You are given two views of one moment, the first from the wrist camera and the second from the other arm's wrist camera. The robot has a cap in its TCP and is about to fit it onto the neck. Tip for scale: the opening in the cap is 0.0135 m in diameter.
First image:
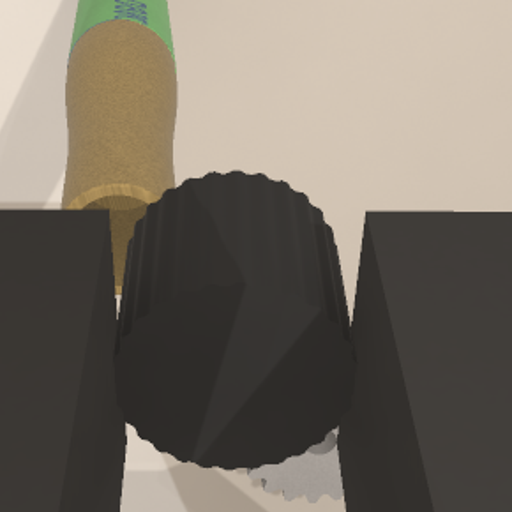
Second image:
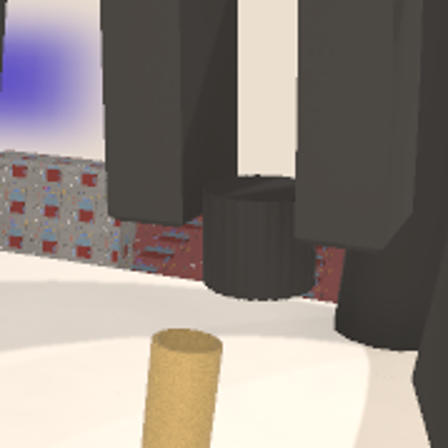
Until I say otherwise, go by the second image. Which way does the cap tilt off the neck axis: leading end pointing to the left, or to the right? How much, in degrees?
6 degrees right

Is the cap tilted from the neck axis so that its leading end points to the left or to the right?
right

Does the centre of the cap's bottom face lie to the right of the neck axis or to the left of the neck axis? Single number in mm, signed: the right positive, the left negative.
+10

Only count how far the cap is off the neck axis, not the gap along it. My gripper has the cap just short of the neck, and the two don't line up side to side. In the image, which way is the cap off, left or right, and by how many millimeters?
Right, 10 mm

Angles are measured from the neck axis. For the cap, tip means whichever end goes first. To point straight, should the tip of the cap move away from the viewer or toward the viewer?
toward

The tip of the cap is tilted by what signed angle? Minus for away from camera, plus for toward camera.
-4°
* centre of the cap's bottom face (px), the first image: (231, 265)
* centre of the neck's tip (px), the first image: (119, 242)
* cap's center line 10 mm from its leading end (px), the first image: (233, 338)
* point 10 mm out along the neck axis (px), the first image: (118, 293)
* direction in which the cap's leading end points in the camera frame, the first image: [0.00, -0.66, 0.75]
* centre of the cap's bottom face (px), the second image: (259, 281)
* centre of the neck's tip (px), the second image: (187, 340)
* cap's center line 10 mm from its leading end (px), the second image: (260, 220)
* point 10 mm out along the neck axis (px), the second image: (193, 282)
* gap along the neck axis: 12 mm
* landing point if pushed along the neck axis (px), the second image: (250, 349)
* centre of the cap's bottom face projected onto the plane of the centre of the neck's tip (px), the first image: (220, 207)

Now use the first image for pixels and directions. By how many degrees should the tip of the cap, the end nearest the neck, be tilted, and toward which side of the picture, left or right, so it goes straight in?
5° to the left
